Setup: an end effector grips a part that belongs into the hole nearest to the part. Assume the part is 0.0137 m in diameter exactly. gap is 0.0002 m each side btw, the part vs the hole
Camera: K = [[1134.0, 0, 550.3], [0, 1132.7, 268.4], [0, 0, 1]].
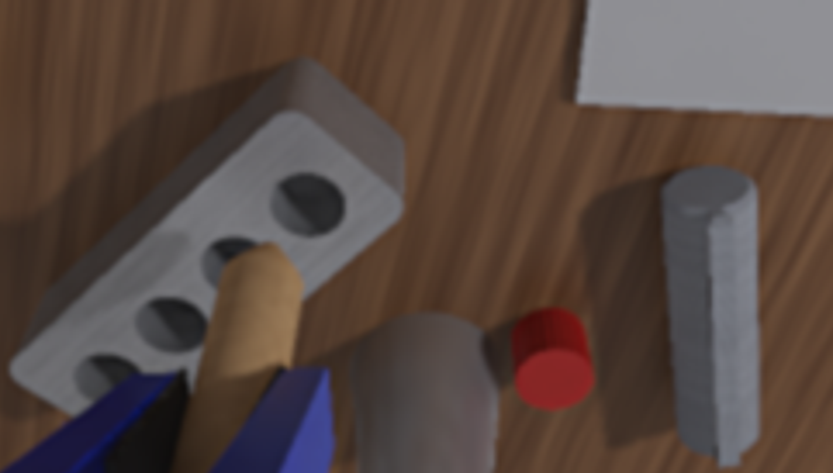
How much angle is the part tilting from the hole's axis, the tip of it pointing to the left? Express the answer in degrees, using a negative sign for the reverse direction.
-1
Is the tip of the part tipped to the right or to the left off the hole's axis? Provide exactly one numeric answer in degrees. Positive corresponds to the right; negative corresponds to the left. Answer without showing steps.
1
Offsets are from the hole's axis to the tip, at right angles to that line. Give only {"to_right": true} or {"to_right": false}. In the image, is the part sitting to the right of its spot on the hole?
{"to_right": false}
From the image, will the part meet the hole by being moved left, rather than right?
No
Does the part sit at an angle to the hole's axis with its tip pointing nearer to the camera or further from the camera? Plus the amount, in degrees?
nearer, 10 degrees
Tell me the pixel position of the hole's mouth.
(308, 205)
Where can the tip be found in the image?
(269, 249)
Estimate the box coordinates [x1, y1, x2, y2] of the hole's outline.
[269, 172, 346, 237]
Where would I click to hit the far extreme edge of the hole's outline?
(301, 236)
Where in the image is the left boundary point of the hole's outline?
(269, 198)
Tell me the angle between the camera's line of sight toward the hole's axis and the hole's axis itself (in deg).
32 degrees
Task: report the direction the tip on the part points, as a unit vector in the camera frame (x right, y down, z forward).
[-0.03, -0.70, 0.72]
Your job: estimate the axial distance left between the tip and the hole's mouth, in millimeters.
15 mm
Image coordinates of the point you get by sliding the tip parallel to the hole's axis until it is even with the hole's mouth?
(278, 205)
